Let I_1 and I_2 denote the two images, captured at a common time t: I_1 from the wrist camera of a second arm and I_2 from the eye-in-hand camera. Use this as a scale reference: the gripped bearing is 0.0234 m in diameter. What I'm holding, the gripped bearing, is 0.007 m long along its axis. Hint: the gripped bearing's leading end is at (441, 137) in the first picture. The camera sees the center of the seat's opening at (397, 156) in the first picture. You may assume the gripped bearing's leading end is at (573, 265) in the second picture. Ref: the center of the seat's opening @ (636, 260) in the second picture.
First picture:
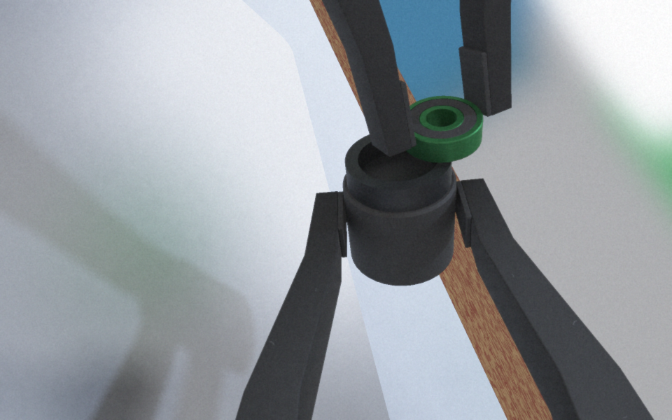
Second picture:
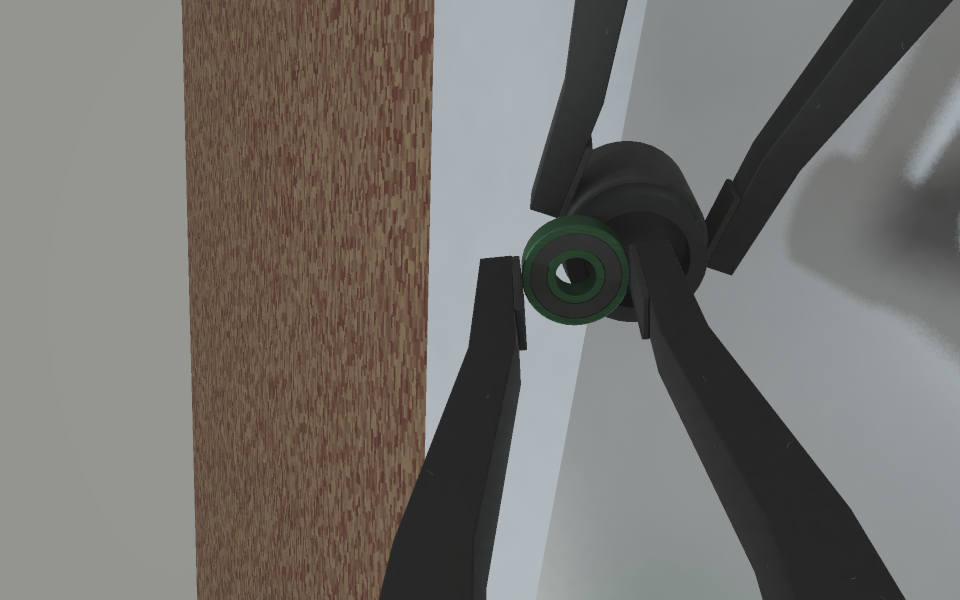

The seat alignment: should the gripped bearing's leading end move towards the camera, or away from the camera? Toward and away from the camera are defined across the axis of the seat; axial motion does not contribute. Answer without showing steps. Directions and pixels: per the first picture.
towards
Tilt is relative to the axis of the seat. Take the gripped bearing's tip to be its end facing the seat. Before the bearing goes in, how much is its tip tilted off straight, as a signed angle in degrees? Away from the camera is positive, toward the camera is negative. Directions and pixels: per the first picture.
+4°
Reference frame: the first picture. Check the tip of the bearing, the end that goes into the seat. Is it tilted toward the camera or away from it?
Away from it
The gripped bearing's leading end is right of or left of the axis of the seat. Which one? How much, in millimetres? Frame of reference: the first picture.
right, 12.7 mm
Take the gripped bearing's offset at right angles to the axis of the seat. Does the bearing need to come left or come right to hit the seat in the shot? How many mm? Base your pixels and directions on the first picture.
Left, 12.7 mm
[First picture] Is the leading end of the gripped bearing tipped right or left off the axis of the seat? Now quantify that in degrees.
right, 1°
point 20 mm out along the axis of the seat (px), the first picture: (395, 95)
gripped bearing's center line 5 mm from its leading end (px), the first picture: (441, 123)
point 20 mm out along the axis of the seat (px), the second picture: (646, 301)
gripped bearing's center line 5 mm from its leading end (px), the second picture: (575, 273)
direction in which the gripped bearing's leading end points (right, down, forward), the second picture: [0.03, -0.40, 0.92]
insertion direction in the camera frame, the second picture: [0.07, -0.45, 0.89]
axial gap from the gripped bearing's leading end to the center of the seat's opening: 2.3 mm
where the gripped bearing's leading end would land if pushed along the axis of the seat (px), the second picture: (573, 261)
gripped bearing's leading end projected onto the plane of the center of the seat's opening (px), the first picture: (441, 143)
